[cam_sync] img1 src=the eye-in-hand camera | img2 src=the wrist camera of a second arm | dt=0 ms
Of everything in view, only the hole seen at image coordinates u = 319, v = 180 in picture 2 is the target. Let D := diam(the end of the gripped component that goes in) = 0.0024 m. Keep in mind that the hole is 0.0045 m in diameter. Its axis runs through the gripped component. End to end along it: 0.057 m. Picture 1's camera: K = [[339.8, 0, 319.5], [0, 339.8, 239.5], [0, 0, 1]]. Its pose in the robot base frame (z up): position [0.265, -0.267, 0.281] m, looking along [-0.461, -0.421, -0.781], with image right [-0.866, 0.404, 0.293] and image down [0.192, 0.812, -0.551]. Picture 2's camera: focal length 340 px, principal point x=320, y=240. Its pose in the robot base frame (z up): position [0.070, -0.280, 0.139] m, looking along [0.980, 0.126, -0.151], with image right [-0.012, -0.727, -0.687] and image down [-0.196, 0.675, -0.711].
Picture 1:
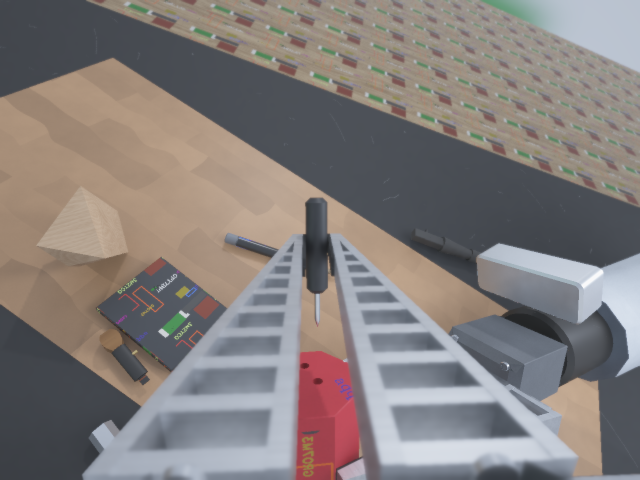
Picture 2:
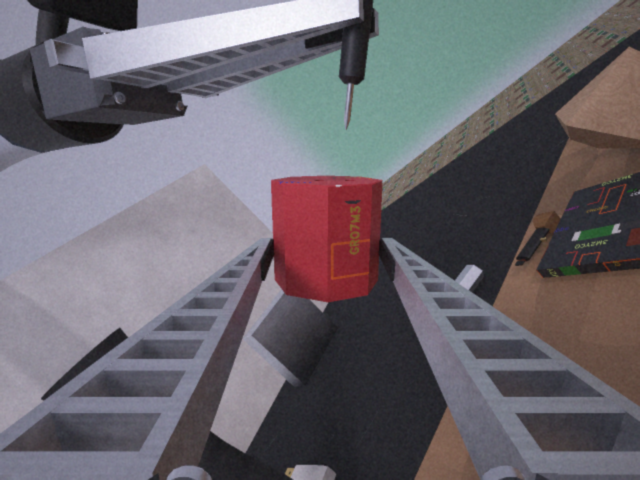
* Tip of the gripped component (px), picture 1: x=317, y=326
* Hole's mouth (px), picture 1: x=317, y=381
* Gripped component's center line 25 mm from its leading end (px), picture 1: x=316, y=272
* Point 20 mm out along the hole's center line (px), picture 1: x=317, y=339
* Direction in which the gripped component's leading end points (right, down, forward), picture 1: [0.01, 0.99, 0.15]
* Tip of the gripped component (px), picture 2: x=346, y=130
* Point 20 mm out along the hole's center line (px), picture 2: x=319, y=129
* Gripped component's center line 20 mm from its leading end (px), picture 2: x=352, y=71
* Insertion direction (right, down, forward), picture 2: [0.00, 0.97, 0.26]
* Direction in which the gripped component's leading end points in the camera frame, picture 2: [-0.09, 0.95, 0.30]
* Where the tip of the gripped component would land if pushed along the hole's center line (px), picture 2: x=345, y=181
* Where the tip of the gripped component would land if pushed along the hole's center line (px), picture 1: x=317, y=365

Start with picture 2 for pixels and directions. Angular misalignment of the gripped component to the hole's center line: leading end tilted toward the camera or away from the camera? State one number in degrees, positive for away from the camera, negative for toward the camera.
3

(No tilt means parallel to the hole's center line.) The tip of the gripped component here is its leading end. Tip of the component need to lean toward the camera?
Yes

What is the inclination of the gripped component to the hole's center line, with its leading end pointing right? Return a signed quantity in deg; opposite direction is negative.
-5

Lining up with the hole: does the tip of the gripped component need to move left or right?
Left

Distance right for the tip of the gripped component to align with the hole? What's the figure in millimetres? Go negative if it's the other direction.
-10.2

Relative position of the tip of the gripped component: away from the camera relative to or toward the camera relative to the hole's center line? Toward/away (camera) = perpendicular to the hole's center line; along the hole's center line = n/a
Toward

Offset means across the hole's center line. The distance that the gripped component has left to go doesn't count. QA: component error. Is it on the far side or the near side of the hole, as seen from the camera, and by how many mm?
Near side, 5.2 mm
